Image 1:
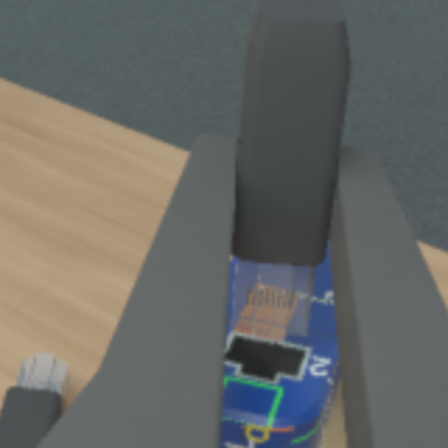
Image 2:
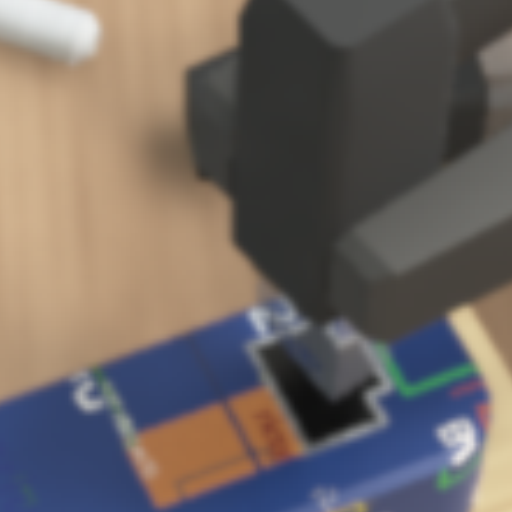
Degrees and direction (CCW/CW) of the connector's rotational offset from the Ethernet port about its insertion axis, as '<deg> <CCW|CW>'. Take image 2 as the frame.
13.3 CCW
